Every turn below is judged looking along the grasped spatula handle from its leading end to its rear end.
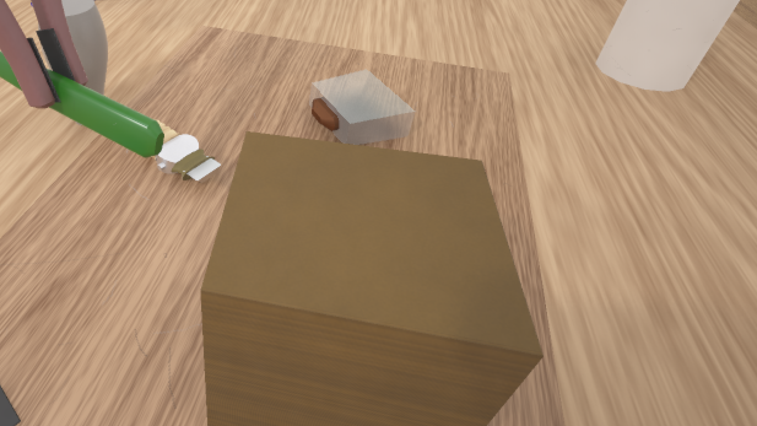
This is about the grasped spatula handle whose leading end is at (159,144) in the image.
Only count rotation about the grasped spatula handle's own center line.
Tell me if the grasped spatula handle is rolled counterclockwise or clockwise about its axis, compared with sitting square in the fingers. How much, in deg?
Clockwise, 13°
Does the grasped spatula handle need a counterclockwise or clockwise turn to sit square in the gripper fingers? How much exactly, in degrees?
Counterclockwise, 13°
